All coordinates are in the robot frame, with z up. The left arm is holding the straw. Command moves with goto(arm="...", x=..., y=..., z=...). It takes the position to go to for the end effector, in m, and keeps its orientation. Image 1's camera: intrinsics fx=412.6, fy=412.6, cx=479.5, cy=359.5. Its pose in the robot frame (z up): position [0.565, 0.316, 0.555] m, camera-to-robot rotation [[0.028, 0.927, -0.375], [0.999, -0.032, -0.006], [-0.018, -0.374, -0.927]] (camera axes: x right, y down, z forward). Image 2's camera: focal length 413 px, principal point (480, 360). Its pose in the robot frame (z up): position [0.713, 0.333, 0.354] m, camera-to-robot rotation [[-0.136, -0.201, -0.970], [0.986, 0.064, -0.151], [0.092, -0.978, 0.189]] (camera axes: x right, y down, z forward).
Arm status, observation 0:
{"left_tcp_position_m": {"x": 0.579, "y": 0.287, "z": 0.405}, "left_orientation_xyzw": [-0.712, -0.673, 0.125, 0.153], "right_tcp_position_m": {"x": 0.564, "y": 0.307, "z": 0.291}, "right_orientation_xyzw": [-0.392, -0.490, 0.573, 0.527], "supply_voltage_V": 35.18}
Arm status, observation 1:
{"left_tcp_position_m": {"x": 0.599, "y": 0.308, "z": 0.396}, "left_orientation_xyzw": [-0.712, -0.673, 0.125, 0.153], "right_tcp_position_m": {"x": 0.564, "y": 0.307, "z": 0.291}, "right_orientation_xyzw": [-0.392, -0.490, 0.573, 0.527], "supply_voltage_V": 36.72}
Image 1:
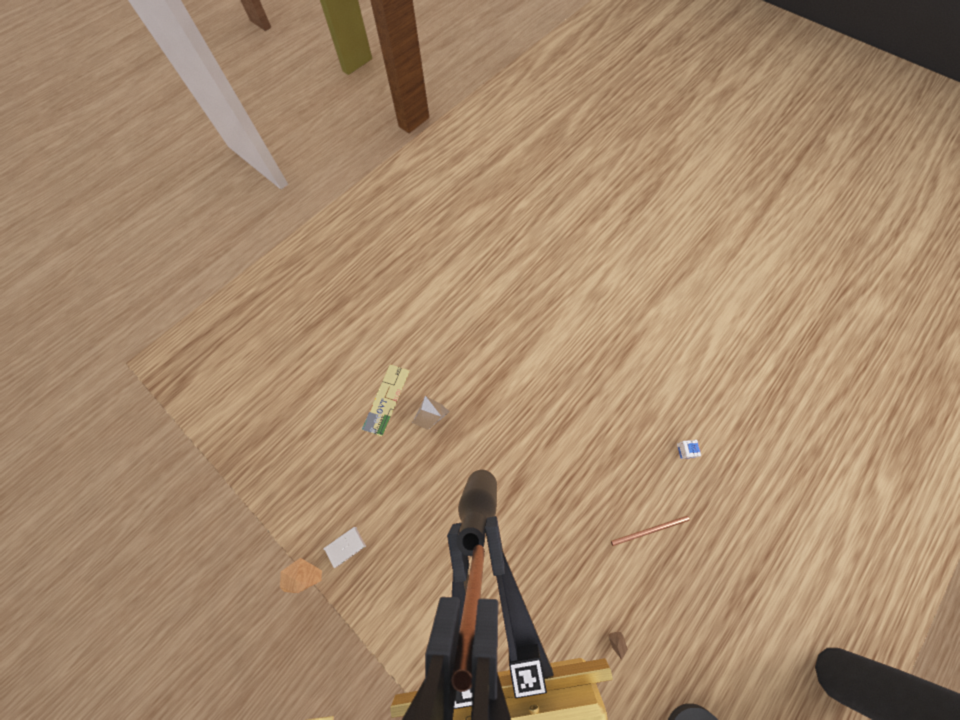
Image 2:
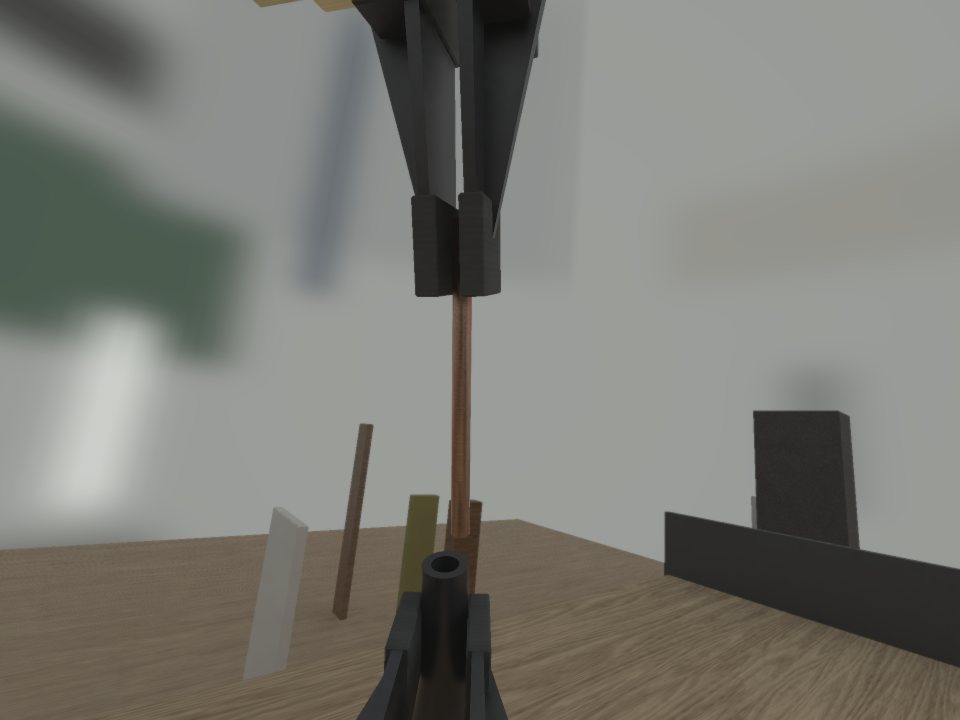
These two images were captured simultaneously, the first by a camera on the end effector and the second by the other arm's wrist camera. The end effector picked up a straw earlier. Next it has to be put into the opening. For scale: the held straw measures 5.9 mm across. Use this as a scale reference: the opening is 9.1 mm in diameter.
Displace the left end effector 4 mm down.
goto(arm="left", x=0.599, y=0.308, z=0.392)
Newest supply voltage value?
36.72 V
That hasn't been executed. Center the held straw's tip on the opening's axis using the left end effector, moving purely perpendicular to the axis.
goto(arm="left", x=0.598, y=0.303, z=0.396)
